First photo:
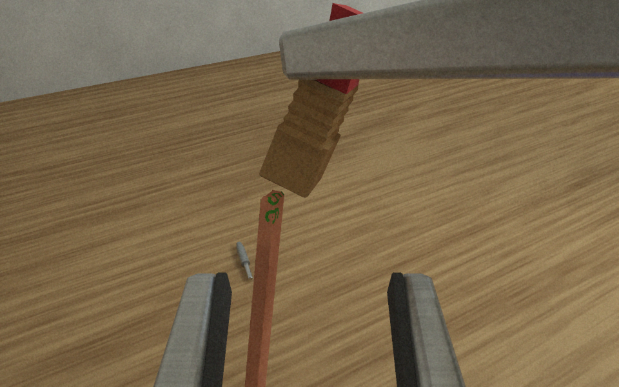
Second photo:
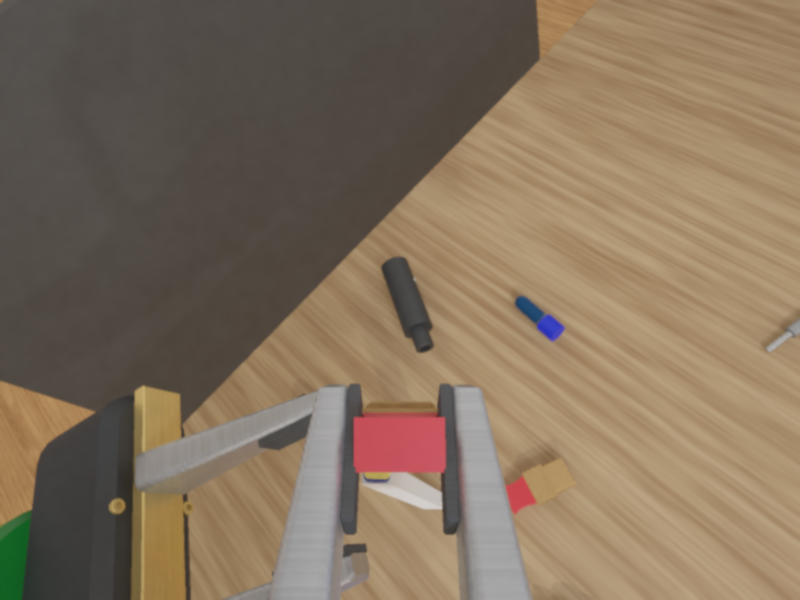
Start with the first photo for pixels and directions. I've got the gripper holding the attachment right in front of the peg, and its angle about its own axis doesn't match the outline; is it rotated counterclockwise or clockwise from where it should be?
It's rotated 2° counterclockwise from where it should be.

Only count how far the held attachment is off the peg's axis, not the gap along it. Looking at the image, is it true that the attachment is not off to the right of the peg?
No

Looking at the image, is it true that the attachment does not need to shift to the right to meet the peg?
Yes

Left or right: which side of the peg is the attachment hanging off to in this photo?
right

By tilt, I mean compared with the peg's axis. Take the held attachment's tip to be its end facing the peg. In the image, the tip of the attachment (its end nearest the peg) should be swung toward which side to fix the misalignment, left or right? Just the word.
right

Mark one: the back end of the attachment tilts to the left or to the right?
right

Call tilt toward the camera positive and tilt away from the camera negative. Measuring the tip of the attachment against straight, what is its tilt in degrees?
-9°

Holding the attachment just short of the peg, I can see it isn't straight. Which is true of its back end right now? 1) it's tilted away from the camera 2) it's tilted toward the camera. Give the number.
2

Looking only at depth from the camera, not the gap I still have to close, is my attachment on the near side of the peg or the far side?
It's on the far side.

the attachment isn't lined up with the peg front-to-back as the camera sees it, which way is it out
back, away from the camera

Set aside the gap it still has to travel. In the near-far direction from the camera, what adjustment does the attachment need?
Move it nearer the camera.
